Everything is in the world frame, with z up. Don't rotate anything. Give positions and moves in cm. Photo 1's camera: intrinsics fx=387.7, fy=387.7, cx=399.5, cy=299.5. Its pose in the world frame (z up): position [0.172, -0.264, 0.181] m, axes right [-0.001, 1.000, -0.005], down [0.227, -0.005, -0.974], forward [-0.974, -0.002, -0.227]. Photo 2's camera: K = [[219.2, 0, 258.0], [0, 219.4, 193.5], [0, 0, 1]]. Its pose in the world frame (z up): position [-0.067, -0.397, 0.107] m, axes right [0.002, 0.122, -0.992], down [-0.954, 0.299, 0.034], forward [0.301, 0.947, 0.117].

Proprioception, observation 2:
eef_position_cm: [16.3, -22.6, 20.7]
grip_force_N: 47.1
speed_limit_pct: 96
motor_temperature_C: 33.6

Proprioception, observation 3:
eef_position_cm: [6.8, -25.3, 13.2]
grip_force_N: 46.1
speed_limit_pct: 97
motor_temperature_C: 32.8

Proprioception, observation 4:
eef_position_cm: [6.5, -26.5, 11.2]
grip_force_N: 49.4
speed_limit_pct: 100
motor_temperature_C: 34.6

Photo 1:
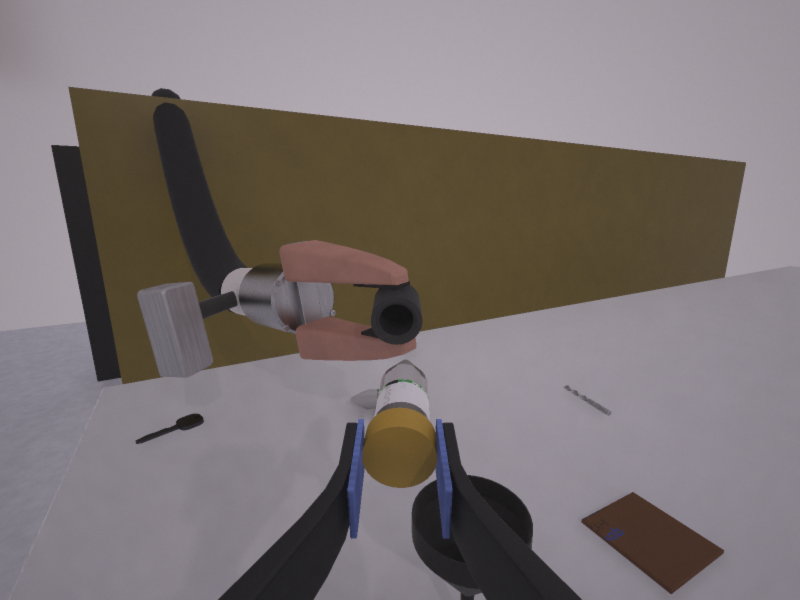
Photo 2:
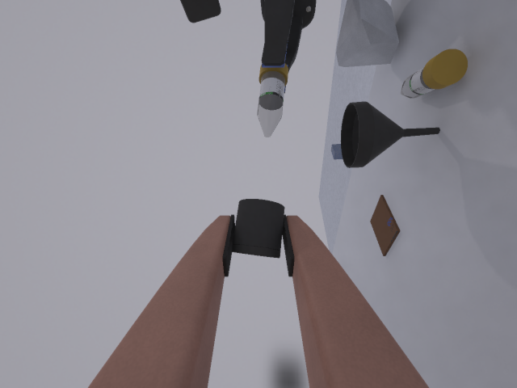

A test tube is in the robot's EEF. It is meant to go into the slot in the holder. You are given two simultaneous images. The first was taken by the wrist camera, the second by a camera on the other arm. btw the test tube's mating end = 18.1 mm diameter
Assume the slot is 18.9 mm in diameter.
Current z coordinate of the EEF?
11.2 cm
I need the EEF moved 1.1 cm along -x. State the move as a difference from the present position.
[-1.1, 0.0, 0.0]
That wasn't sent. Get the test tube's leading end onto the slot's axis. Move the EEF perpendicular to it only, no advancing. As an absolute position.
[6.5, -26.9, 10.9]
